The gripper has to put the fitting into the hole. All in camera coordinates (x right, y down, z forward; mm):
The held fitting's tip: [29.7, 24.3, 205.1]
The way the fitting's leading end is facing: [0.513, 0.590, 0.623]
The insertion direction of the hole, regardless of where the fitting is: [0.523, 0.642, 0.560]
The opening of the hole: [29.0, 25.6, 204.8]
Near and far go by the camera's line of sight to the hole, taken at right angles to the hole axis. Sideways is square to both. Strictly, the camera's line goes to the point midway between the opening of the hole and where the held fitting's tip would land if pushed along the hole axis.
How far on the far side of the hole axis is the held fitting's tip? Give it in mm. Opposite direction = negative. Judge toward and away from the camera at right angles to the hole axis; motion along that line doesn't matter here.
1
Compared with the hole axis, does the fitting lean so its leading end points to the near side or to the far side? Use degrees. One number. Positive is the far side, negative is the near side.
5
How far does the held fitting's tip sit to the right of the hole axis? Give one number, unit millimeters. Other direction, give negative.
1
